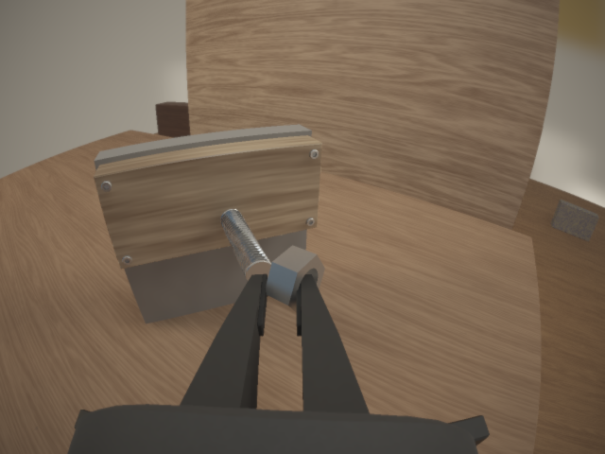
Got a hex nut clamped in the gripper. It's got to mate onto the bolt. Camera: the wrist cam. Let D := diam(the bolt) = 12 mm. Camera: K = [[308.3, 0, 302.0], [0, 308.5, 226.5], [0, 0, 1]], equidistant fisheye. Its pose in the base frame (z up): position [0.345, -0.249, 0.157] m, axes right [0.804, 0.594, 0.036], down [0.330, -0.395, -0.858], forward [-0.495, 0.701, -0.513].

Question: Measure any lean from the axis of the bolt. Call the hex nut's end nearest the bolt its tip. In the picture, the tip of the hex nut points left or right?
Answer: left
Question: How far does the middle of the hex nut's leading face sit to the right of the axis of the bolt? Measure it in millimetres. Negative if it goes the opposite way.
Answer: +7
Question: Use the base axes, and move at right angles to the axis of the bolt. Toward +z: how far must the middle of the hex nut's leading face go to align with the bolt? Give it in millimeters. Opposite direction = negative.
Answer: -9
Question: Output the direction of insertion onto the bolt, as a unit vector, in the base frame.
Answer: [-0.88, 0.48, 0.00]
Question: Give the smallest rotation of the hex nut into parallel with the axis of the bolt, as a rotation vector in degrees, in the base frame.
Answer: [1, 2, -30]
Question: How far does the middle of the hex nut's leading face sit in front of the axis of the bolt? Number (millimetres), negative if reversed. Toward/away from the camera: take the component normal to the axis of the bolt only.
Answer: +7
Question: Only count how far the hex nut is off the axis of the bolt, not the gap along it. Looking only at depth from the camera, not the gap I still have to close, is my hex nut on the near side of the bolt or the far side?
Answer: It's on the near side.
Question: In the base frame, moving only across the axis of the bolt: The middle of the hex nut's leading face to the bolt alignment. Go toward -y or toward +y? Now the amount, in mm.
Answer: -y, 4 mm
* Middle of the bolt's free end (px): (259, 272)
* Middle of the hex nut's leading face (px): (283, 275)
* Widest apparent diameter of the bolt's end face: 29 px
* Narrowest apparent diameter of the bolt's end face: 21 px
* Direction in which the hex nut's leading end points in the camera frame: [-0.83, -0.28, 0.49]
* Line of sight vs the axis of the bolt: 42.2°
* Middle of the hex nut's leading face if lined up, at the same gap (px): (272, 296)
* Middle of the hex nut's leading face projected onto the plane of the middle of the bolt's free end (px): (269, 252)
